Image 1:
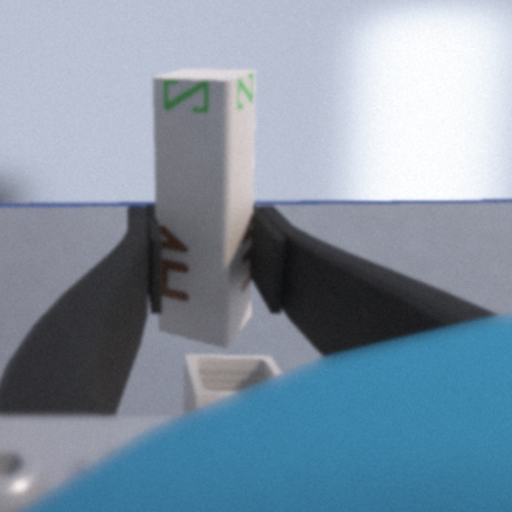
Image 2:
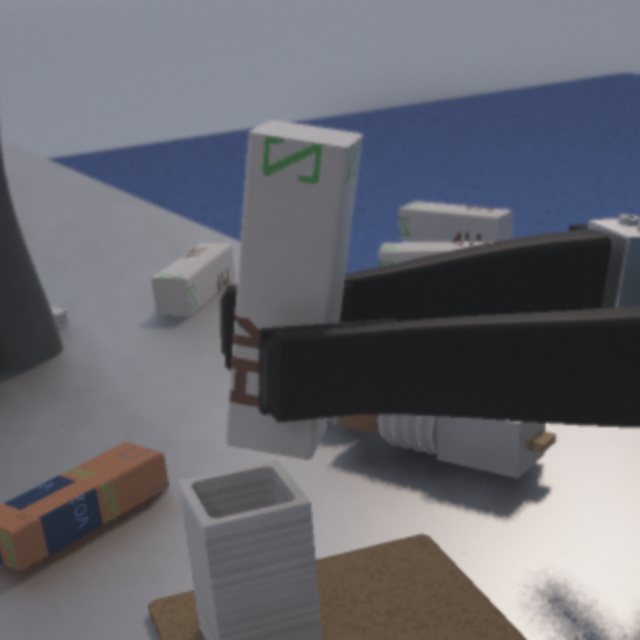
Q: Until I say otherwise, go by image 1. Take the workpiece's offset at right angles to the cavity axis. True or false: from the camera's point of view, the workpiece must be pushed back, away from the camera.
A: True
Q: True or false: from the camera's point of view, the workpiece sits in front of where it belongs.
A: True
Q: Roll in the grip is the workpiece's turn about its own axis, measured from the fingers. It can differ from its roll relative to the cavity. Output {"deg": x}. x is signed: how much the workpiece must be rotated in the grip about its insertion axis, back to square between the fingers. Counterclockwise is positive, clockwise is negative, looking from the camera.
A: {"deg": 30}
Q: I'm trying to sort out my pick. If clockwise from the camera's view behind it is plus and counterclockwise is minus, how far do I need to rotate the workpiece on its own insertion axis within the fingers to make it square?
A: -30°
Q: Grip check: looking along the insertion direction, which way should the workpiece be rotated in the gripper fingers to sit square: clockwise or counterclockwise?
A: Counterclockwise
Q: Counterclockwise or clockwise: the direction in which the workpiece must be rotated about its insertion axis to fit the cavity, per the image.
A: counterclockwise
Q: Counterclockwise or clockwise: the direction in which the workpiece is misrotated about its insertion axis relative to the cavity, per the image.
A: clockwise
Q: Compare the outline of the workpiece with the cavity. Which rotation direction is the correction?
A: Counterclockwise
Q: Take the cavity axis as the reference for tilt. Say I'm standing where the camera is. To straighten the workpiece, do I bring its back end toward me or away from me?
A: Away
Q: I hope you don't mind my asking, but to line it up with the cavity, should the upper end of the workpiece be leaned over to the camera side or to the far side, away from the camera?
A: Far side
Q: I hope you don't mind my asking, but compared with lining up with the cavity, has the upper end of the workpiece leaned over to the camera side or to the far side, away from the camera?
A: Camera side
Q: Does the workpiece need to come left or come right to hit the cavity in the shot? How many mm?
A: Right, 8 mm
